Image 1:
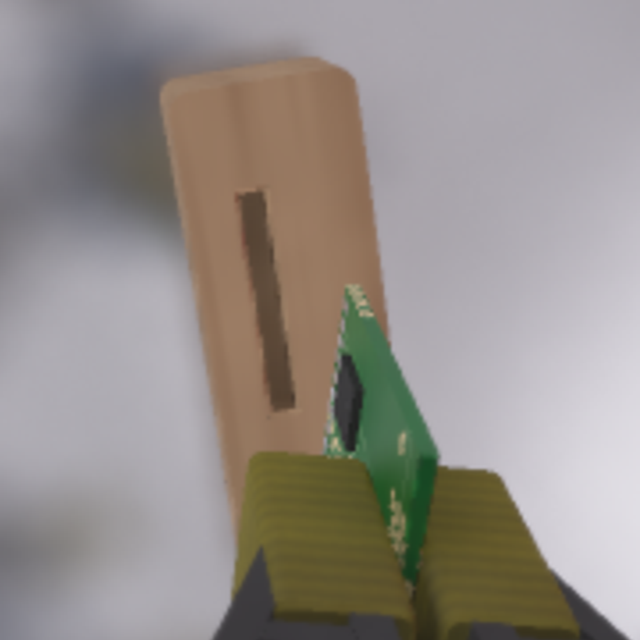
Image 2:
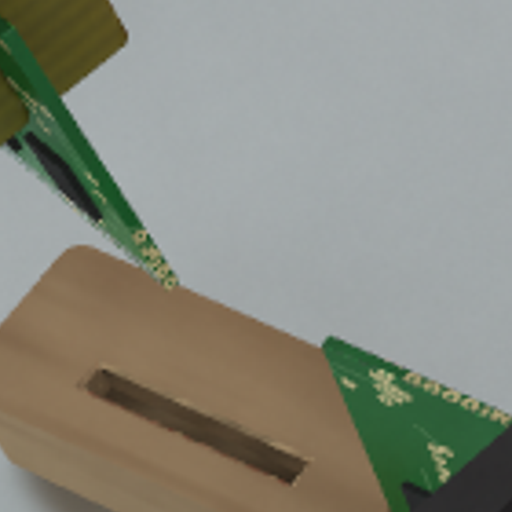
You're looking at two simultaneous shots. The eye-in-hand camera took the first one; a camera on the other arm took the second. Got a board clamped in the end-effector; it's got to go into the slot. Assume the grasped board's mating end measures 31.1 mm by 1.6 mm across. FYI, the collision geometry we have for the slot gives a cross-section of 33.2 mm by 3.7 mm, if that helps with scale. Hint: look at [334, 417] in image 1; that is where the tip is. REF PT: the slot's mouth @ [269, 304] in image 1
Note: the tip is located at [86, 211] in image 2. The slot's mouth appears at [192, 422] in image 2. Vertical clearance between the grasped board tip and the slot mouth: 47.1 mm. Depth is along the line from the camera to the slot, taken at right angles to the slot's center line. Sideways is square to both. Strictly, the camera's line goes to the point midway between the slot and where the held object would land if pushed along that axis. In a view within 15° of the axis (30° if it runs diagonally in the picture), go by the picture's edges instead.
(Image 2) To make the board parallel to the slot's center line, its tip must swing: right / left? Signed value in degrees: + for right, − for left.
-4
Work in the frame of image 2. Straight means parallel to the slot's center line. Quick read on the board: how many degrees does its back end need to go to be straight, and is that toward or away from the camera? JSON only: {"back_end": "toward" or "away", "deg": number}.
{"back_end": "away", "deg": 3}
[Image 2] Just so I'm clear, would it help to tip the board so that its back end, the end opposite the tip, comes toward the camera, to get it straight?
No
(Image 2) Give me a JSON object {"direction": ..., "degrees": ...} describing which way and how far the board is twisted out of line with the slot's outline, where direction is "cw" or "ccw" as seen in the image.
{"direction": "cw", "degrees": 15}
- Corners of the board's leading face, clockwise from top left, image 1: [345, 283], [359, 284], [322, 543], [308, 542]
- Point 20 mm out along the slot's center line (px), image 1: [291, 345]
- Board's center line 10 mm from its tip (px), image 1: [344, 451]
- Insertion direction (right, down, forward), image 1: [-0.07, -0.39, 0.92]
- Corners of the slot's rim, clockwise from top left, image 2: [98, 364], [307, 459], [290, 482], [80, 385]
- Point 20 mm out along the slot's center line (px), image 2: [149, 340]
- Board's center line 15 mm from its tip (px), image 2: [36, 139]
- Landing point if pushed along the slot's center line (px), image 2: [197, 420]
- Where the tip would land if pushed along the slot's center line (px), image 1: [272, 306]
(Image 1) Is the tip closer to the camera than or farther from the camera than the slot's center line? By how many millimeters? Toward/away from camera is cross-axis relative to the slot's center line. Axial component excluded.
0 mm
